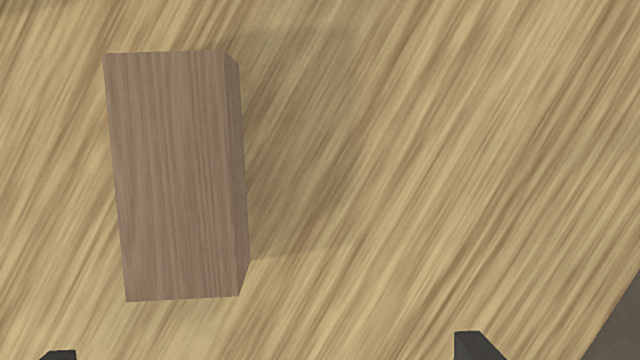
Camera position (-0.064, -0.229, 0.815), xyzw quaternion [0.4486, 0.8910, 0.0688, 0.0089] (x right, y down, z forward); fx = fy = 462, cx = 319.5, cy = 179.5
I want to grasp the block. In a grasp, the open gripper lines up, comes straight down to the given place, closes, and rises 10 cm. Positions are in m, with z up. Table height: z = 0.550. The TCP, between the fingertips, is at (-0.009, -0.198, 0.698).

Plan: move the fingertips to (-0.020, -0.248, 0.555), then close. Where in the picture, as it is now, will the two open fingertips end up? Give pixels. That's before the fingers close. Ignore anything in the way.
(134, 164) and (314, 158)

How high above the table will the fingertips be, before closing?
0.005 m

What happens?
It's held firmly, and lifts cleanly.
